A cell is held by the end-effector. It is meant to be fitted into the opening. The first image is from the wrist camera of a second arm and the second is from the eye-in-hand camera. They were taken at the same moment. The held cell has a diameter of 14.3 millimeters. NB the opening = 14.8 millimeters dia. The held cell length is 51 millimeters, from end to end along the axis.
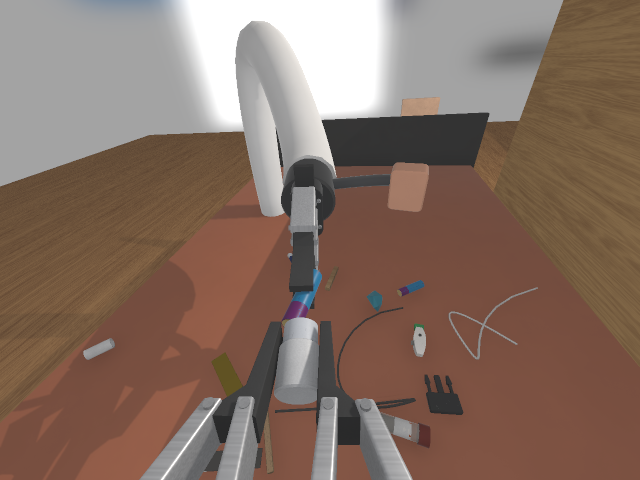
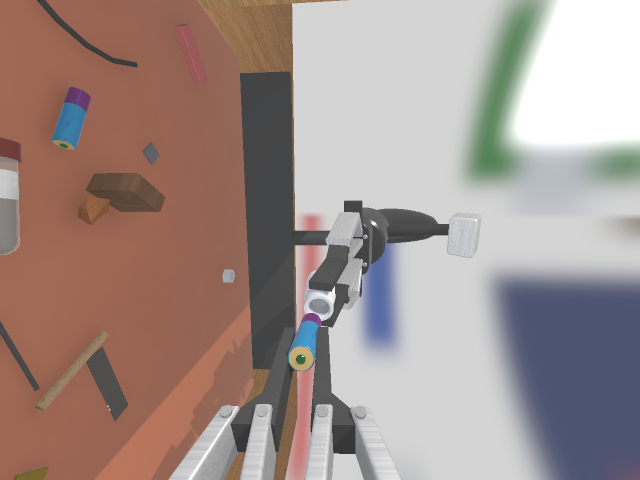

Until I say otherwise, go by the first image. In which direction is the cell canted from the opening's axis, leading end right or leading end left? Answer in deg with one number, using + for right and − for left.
-17.7
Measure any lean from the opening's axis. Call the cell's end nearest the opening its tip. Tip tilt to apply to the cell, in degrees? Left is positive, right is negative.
-17.7°
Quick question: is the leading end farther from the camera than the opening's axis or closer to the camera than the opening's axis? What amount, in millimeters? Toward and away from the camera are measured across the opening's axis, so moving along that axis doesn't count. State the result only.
Farther, 6.4 mm
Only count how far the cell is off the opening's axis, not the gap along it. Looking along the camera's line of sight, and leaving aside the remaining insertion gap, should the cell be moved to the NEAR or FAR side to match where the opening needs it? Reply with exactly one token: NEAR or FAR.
NEAR
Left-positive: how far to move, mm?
-7.0 mm
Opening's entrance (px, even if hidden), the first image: [301, 327]
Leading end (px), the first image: [290, 325]
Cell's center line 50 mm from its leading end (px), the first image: [314, 274]
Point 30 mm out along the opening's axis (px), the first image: [303, 291]
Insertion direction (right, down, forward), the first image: [0.01, 0.61, -0.79]
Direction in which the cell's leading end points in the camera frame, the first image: [-0.29, 0.58, -0.76]
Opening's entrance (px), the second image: [318, 308]
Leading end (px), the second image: [311, 322]
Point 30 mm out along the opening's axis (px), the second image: [316, 338]
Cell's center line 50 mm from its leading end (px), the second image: [301, 358]
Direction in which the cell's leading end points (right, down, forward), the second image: [0.07, -0.04, 1.00]
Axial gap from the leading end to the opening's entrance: 5.0 mm
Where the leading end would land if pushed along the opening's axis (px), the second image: [312, 317]
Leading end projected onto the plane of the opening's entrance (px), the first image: [290, 332]
